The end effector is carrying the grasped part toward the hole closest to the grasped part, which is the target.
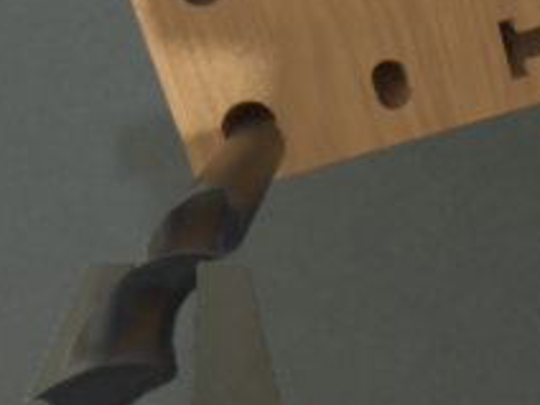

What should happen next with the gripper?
Tilt the grasped part's tail end 9° to the right and 15° further from the camera, pivoting on its leading end. Shift the grasped part 2 mm to the left and 3 mm nearer to the camera. Then guide it straight in.
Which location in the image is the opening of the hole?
(249, 126)
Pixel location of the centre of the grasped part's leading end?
(258, 144)
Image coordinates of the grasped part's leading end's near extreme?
(258, 122)
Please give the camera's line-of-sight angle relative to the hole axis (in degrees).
27
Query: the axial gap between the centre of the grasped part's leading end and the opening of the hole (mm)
3
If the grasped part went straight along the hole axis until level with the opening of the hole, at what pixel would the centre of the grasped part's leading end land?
(258, 137)
